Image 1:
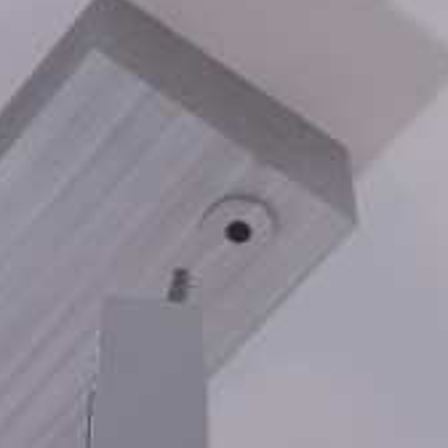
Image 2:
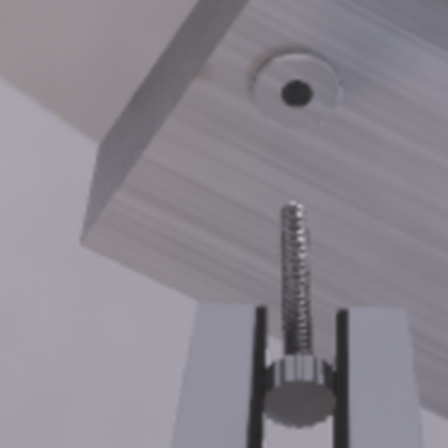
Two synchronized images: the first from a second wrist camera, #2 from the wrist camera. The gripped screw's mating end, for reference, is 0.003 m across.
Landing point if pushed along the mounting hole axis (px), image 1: x=185, y=224
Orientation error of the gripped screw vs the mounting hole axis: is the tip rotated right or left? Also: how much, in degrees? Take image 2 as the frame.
Left, 2°
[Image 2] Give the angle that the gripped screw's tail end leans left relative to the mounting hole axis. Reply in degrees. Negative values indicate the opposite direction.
-2
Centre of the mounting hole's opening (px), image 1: x=238, y=232
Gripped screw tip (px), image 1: x=182, y=275
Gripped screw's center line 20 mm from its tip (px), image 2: x=298, y=380
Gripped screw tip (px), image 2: x=293, y=210
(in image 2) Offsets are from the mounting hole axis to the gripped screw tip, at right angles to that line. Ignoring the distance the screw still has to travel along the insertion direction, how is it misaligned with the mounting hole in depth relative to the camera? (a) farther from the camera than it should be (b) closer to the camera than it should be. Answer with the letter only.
a
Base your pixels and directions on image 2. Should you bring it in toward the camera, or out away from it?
In toward the camera
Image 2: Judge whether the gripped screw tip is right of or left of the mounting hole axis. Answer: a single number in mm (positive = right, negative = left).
-0.1
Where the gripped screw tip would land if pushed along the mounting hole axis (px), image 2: x=294, y=148
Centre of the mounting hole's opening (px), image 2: x=297, y=94
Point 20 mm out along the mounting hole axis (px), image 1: x=239, y=341
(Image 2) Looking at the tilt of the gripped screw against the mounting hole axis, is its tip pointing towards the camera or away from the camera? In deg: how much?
Towards, 8°
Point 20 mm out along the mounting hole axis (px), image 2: x=294, y=222
